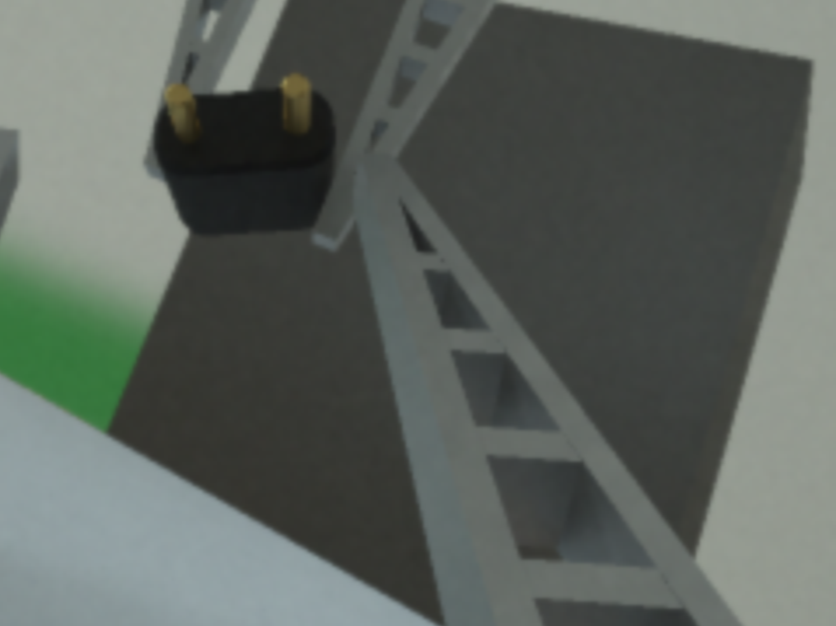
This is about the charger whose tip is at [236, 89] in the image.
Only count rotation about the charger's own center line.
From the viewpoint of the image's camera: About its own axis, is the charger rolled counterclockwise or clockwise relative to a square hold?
Counterclockwise
